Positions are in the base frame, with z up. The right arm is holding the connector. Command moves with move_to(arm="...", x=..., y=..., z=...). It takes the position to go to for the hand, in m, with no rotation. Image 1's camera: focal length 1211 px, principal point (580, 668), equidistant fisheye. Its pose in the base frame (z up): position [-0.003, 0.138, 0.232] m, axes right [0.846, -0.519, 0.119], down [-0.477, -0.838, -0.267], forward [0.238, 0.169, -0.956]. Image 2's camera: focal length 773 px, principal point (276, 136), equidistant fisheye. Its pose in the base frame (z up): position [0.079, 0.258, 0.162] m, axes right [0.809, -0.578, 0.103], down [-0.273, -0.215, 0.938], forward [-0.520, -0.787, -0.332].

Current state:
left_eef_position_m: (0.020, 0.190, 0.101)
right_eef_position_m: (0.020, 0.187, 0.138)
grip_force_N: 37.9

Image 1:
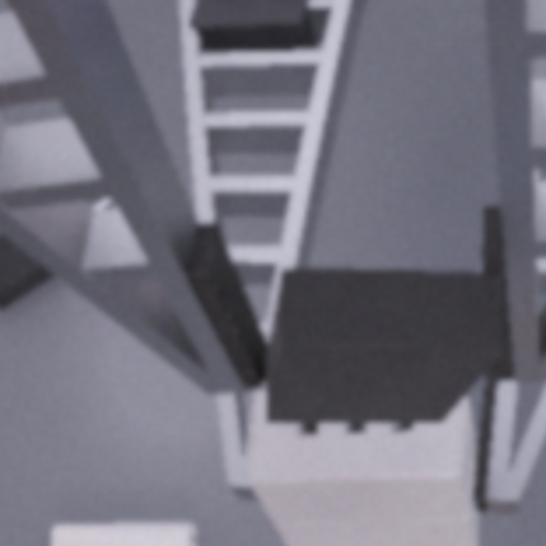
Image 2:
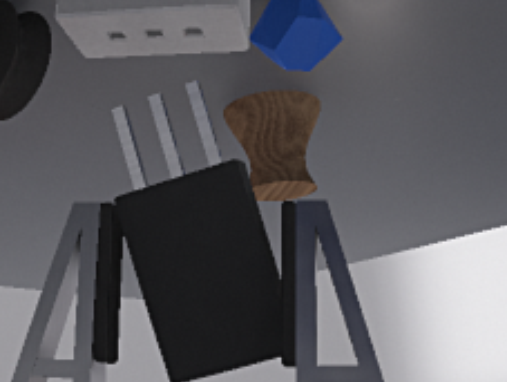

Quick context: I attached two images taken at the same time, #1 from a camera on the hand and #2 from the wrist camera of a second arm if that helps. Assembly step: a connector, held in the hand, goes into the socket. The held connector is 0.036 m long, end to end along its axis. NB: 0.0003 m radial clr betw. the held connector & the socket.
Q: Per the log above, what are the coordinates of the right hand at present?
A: (0.020, 0.187, 0.138)
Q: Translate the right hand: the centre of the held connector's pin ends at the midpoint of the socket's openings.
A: move_to(arm="right", x=0.022, y=0.189, z=0.131)
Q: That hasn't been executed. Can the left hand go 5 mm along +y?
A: move_to(arm="left", x=0.020, y=0.195, z=0.101)
